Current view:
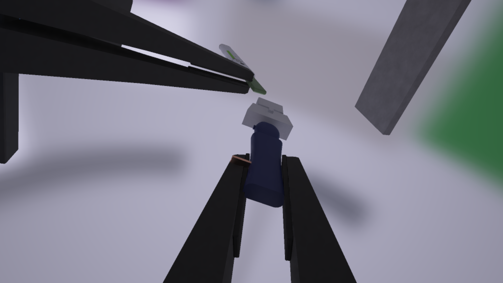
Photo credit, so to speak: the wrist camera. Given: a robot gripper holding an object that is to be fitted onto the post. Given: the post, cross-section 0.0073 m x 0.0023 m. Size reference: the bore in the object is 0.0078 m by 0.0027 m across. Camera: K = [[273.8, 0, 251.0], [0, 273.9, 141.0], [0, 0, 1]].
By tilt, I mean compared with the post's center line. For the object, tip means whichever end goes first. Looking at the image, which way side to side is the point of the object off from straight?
Right
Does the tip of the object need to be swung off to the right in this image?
No.
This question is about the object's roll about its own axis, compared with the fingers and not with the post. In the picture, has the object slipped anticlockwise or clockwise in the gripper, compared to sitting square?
clockwise
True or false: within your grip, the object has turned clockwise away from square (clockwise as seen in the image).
True
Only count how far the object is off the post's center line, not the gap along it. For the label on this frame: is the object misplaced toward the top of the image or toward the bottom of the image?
Bottom
